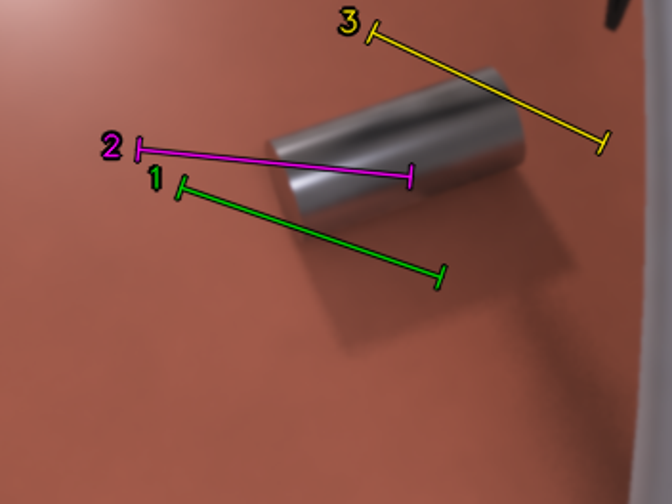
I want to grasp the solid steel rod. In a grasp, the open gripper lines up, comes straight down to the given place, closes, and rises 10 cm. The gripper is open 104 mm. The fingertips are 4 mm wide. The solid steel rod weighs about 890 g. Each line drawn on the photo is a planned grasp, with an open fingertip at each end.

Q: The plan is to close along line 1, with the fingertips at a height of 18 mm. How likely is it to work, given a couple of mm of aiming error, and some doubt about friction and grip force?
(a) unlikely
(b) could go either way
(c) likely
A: a
